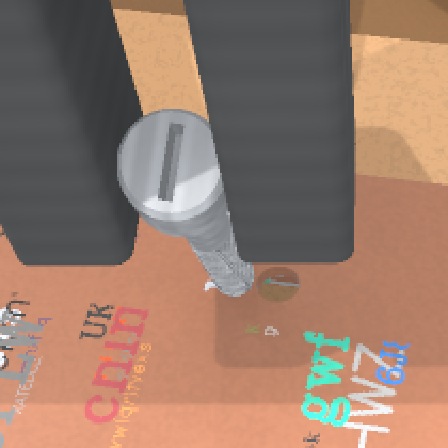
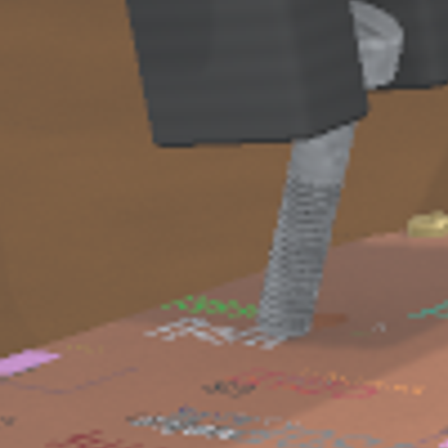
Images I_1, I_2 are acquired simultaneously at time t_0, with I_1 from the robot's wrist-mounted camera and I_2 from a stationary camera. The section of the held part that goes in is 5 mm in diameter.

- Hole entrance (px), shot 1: (278, 284)
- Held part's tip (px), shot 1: (234, 276)
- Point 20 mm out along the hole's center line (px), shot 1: (252, 150)
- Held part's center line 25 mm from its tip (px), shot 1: (184, 186)
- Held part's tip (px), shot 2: (282, 325)
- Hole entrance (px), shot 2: (320, 321)
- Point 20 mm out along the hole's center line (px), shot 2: (295, 101)
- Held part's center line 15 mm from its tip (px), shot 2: (316, 173)
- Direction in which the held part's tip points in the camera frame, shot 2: [-0.26, 0.85, 0.47]
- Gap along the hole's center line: 1 mm
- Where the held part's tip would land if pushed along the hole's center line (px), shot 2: (284, 335)
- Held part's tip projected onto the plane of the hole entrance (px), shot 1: (235, 281)
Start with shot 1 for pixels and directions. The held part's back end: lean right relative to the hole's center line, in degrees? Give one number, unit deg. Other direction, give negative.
-4
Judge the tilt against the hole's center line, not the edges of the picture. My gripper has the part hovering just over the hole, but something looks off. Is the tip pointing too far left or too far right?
Too far right.
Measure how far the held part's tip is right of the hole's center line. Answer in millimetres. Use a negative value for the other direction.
-5
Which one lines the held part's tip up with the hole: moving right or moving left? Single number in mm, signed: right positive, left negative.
5
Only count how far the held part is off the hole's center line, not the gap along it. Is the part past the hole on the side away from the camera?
Yes
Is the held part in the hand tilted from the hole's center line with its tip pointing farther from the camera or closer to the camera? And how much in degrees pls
Farther, 21°
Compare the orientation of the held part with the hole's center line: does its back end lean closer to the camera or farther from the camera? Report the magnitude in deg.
Closer, 21°
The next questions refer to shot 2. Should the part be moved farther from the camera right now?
Yes
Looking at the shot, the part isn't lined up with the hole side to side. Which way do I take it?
Right
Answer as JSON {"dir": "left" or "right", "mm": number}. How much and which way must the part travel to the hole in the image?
{"dir": "right", "mm": 3}
